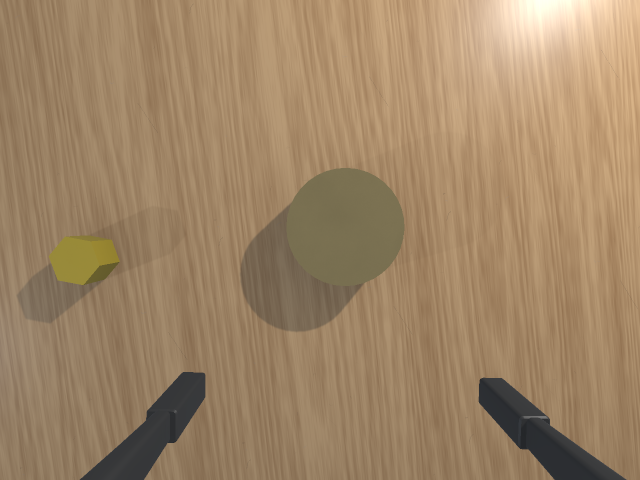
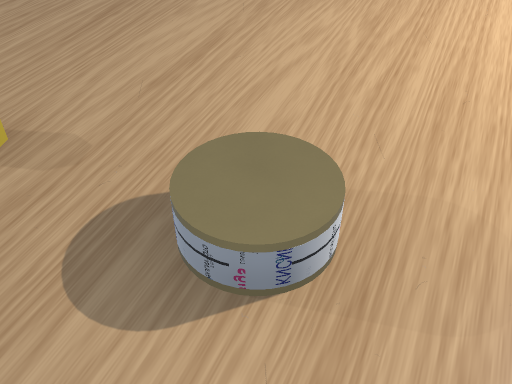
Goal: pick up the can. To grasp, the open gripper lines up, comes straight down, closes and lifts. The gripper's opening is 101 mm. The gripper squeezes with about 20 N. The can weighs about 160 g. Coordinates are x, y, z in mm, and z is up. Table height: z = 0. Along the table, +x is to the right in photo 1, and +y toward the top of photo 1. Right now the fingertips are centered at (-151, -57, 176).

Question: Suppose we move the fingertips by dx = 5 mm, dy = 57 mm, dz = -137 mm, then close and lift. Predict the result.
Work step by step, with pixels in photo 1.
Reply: Open fingertips: (266, 226) and (409, 229)
Their height above the table: 39 mm
Way in: clear.
Between the pads: nothing. They close 4 mm short of it.
Answer: The fingers miss it, and close on air.

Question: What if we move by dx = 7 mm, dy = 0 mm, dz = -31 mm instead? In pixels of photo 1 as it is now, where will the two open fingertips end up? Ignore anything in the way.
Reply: (240, 357) and (466, 361)

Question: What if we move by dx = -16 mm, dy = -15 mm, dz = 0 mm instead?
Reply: (162, 424) and (434, 429)
